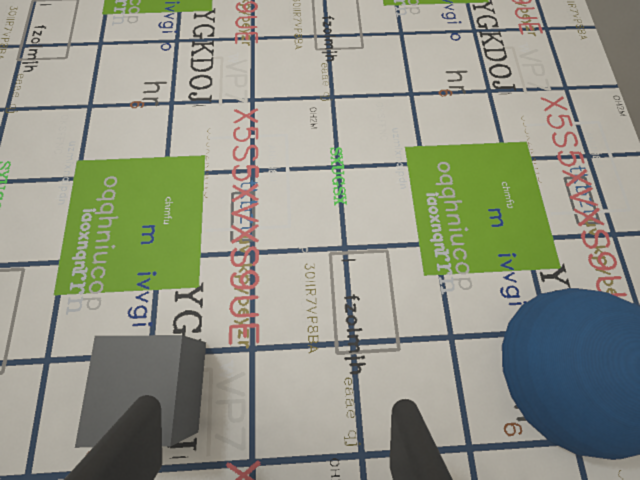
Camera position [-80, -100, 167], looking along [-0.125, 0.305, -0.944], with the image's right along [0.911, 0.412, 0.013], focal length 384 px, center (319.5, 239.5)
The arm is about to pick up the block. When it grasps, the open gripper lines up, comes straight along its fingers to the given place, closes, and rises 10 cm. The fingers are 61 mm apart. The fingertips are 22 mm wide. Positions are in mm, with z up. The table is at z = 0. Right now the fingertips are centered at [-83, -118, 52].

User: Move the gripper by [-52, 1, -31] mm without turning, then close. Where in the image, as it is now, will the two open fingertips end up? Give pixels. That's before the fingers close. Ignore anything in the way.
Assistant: [70, 353] and [239, 355]

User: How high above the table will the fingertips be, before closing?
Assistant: 22 mm

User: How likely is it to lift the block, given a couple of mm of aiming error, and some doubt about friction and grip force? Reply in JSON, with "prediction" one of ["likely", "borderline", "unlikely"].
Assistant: {"prediction": "likely"}

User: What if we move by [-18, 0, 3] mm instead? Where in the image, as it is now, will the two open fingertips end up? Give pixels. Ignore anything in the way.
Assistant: [102, 403] and [330, 407]

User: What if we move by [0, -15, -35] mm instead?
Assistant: [177, 464] and [354, 466]

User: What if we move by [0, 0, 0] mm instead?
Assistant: [162, 433] and [389, 436]

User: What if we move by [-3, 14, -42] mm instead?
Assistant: [216, 377] and [375, 379]

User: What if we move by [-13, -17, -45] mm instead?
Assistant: [153, 446] and [317, 449]

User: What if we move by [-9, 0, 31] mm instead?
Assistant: [64, 435] and [375, 439]
